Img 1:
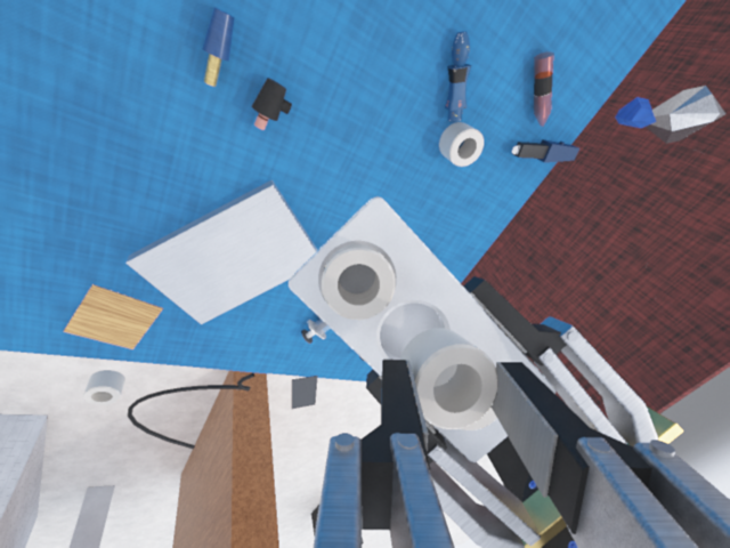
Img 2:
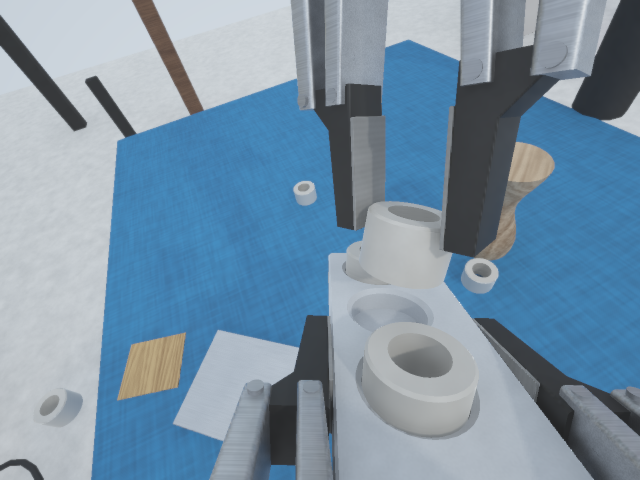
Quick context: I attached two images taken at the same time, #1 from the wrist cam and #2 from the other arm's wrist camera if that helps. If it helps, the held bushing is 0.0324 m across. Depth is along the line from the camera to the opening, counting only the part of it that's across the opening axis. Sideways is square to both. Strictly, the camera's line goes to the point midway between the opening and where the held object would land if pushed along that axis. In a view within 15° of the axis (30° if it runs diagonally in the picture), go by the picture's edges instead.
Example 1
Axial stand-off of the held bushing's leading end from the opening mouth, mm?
24 mm
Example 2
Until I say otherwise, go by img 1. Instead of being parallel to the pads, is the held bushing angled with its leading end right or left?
Left
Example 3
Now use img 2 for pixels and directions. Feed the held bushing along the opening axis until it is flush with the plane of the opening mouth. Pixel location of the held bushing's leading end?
(394, 317)
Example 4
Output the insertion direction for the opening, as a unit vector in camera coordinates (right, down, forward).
[-0.01, 0.93, 0.36]
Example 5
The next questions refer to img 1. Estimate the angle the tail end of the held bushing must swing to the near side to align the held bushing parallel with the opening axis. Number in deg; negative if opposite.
0
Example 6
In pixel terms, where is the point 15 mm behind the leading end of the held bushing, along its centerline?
(450, 380)
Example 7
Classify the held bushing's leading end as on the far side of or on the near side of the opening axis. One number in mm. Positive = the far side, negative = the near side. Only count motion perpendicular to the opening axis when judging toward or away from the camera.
+6
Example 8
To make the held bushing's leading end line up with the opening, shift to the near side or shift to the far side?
Near side
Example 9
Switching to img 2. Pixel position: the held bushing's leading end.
(400, 266)
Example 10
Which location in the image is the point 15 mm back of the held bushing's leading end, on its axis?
(409, 230)
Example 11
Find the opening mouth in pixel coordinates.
(389, 309)
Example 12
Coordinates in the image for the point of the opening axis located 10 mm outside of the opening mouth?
(391, 289)
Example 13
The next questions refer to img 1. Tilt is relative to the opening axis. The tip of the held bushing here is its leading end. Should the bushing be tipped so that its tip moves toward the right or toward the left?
Its tip should move toward the right.
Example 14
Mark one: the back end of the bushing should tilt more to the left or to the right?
left
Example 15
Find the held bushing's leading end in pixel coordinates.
(436, 365)
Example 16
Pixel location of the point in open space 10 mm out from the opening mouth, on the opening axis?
(418, 344)
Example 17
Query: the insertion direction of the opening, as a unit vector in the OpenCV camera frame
[-0.06, -0.18, 0.98]
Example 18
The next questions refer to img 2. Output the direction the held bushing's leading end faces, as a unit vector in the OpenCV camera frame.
[-0.11, 0.92, 0.38]
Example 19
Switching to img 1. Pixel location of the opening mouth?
(413, 336)
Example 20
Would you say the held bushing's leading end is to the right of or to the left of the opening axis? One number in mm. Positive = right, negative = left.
+2
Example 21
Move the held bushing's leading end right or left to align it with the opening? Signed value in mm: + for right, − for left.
-2
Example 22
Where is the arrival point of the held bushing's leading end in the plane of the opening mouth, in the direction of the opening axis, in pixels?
(423, 343)
